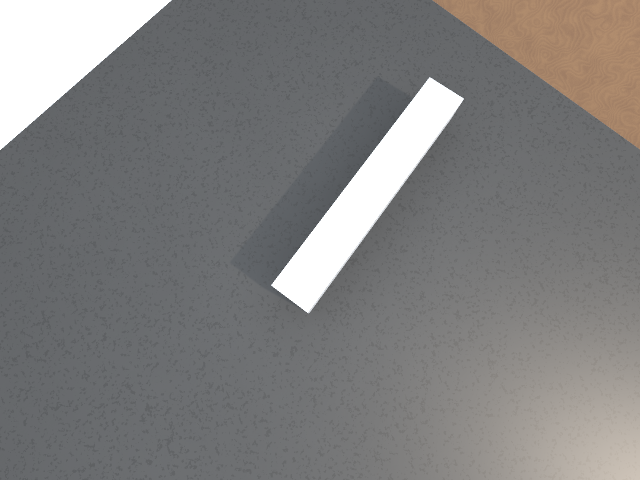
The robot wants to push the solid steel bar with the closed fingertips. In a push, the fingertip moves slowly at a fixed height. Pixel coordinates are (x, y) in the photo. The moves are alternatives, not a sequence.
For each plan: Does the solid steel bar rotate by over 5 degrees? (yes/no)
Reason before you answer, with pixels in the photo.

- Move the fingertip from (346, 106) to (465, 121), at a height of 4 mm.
Center of mass: (369, 194)
Looking along the push, its line passes 64 mm left of the center of mass.
Pushing on the left turns it clockwise.
Answer: yes

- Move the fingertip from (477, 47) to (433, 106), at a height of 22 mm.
Center of mass: (369, 194)
The line of the push goes through the center of mass.
That leaves almost no lever to turn it.
Answer: no
